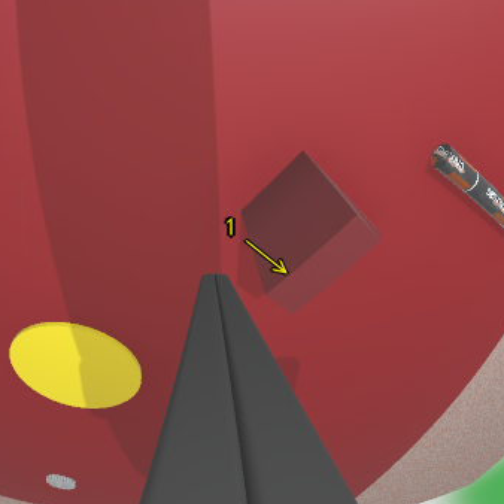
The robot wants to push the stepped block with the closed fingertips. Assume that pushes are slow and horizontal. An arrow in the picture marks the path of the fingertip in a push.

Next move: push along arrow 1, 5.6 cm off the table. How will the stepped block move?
It slides, and turns counterclockwise by about 20° (seen from above).
